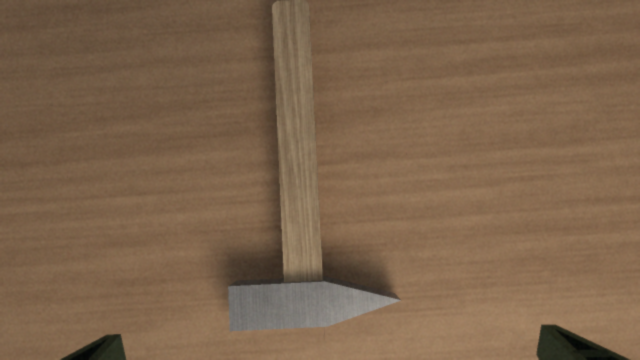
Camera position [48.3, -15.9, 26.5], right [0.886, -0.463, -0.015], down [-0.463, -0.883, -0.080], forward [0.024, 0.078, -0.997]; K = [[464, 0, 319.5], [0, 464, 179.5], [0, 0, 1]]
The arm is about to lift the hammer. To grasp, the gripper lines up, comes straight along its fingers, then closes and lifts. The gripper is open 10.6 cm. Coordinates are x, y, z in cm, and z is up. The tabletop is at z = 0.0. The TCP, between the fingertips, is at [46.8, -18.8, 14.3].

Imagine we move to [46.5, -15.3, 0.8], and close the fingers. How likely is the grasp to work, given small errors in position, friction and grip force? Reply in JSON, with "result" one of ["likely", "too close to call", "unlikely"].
{"result": "likely"}

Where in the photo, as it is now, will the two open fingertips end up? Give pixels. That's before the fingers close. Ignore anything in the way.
[196, 224] and [388, 219]
